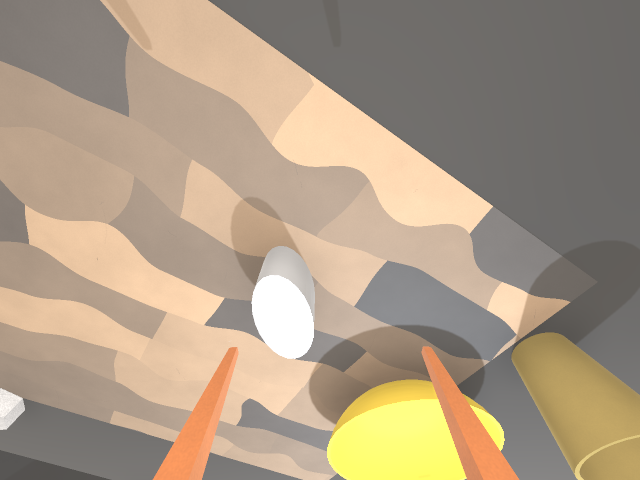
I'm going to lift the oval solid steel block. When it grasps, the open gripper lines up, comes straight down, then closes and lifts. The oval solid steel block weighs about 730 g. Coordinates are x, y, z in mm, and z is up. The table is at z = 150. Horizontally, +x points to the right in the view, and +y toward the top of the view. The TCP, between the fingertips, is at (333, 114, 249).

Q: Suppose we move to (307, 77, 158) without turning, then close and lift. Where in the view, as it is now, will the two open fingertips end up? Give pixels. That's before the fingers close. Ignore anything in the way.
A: (242, 287) and (341, 286)

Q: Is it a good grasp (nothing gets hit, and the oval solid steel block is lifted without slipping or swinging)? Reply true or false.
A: true

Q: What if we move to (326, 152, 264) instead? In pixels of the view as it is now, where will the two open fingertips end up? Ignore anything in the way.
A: (183, 305) and (439, 304)

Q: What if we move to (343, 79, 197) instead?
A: (283, 322) and (402, 321)
